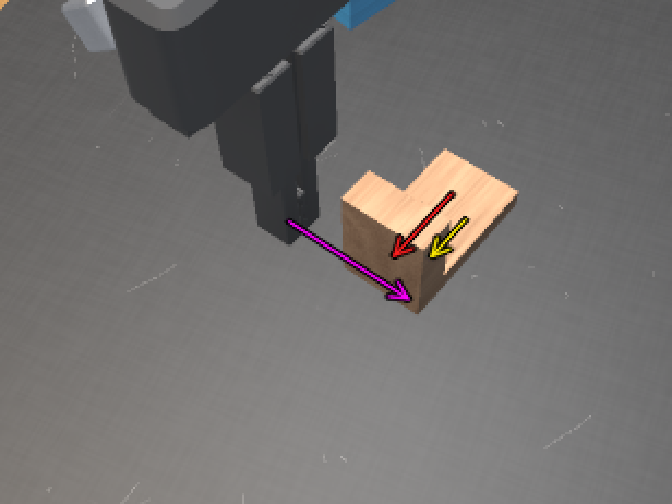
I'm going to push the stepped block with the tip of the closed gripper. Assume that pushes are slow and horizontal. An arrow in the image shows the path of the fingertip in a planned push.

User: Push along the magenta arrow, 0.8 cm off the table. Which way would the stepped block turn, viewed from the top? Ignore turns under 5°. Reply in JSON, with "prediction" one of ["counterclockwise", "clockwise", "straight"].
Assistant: {"prediction": "counterclockwise"}
